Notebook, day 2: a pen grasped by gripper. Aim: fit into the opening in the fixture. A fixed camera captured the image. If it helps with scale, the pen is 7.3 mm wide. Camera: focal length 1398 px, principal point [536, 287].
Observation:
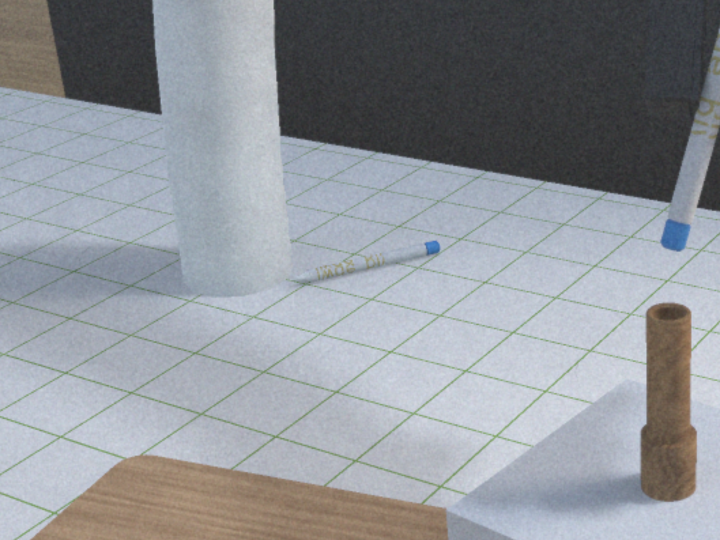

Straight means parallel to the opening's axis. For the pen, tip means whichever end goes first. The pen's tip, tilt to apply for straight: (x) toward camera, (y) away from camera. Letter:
y
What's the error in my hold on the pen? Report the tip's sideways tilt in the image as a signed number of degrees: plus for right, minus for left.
-15°
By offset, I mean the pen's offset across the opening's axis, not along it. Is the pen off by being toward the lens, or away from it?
Toward the lens, 5 mm.
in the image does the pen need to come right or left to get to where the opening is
left
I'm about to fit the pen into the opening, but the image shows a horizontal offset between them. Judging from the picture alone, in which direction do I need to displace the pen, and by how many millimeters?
Left, 1 mm.
